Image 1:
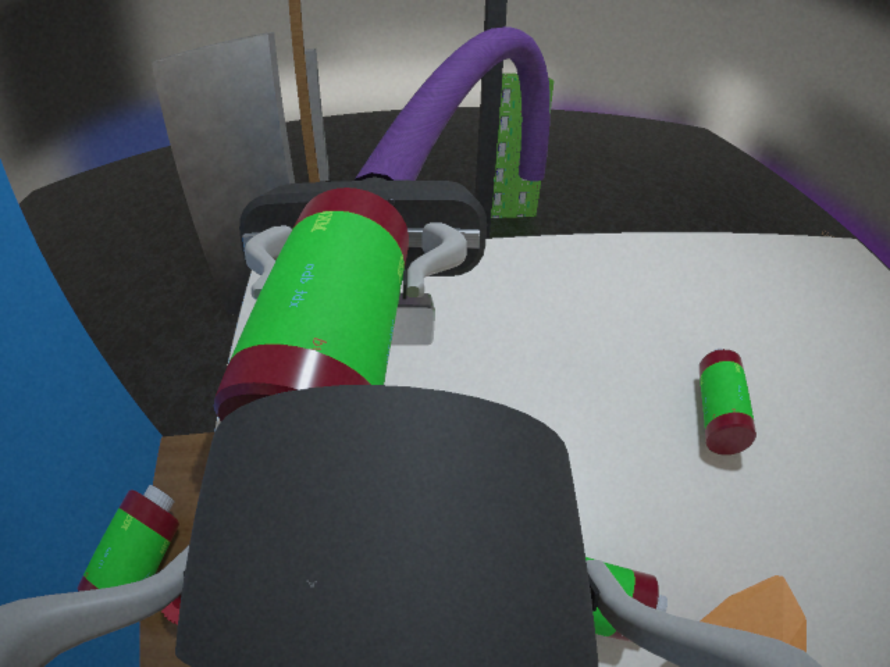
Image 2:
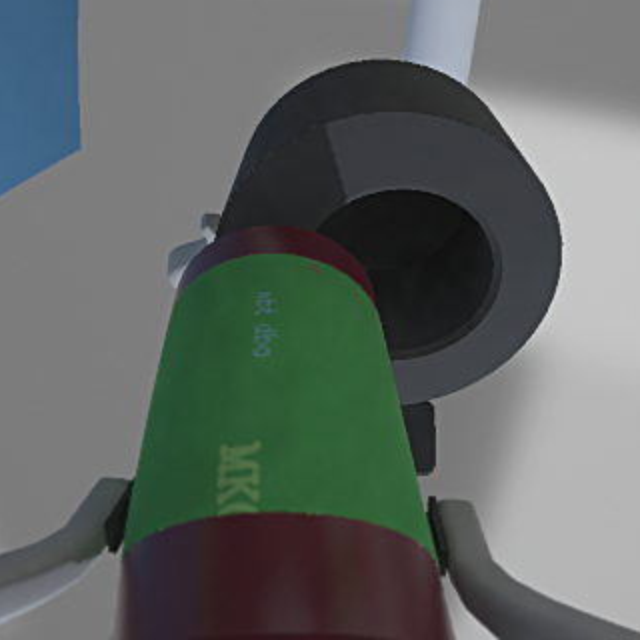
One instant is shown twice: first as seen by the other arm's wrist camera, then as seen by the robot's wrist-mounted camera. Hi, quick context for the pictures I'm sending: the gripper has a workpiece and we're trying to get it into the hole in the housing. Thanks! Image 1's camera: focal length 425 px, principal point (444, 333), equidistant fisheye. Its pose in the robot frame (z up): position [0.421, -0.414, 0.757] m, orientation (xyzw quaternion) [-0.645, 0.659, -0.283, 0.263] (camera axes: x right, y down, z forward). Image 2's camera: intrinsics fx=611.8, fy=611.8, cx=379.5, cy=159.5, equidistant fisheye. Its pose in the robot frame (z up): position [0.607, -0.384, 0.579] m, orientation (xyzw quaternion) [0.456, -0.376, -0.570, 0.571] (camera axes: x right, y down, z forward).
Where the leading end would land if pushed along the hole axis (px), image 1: (284, 475)
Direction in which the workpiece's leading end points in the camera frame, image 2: [-0.14, -0.39, 0.91]
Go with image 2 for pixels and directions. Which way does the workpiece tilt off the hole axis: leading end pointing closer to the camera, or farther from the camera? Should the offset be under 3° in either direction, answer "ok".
ok
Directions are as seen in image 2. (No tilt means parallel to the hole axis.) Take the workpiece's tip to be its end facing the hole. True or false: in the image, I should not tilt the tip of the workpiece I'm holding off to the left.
True
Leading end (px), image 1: (290, 436)
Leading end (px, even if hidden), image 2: (275, 307)
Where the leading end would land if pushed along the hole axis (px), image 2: (279, 280)
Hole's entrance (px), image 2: (398, 281)
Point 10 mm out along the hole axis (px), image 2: (402, 303)
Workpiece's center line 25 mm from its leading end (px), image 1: (310, 365)
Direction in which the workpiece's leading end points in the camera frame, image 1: [-0.05, 0.75, -0.66]
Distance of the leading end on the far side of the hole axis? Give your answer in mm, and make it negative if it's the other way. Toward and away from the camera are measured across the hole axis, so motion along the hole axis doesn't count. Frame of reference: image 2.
-0.2
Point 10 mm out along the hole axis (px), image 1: (398, 448)
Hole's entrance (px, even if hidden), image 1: (398, 481)
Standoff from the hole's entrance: 11.7 mm
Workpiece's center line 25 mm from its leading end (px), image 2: (275, 378)
